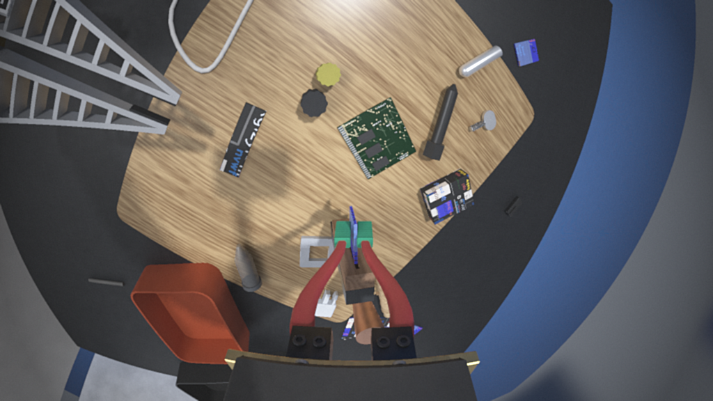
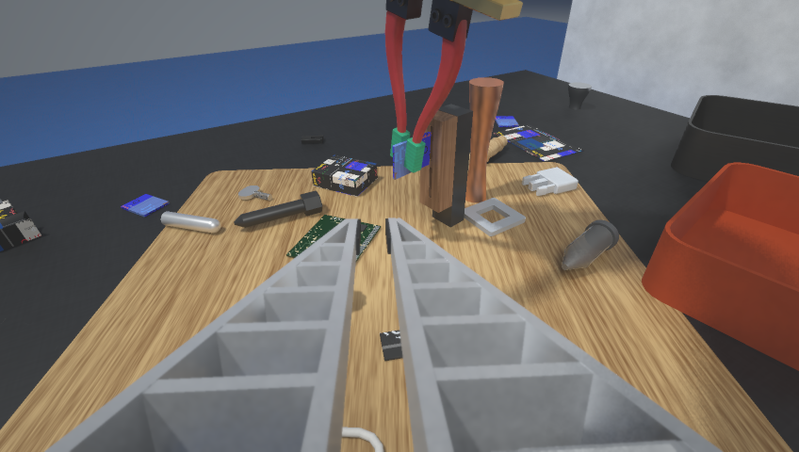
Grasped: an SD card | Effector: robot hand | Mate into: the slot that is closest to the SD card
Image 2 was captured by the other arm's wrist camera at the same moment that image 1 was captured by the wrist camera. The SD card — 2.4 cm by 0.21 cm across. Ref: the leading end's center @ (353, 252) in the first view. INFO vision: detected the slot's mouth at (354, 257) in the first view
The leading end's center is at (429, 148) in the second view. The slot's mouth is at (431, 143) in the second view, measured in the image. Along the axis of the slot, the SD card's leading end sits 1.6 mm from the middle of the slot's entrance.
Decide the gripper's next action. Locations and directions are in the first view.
Turn the SD card 3.1° counterclockwise, as seen from its tail end. Shift the SD card 3 mm toward the camera. Then push it straight in.
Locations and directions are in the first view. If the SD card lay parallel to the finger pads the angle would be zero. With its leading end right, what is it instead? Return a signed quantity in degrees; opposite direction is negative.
0.4
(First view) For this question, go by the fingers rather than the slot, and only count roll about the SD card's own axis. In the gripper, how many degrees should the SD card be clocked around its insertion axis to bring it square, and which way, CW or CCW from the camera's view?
8.4° CW
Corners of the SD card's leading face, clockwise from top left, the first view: (350, 243), (352, 242), (357, 263), (354, 264)
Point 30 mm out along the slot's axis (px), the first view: (354, 221)
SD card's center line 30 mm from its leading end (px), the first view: (353, 217)
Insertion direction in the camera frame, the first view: [0.00, 0.88, 0.47]
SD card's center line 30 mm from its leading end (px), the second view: (395, 162)
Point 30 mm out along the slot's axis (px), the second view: (397, 156)
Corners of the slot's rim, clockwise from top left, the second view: (430, 126), (432, 127), (431, 160), (429, 159)
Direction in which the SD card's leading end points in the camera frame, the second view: [0.75, -0.40, 0.52]
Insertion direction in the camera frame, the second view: [0.76, -0.39, 0.52]
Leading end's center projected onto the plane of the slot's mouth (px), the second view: (430, 147)
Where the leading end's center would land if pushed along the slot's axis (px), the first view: (353, 254)
